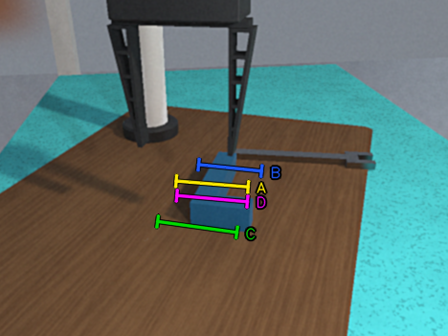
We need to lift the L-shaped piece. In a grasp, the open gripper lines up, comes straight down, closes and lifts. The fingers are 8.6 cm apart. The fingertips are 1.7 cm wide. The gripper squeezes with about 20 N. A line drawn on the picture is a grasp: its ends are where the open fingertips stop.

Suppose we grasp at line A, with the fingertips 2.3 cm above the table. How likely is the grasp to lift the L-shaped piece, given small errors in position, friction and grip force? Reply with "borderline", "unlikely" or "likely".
likely
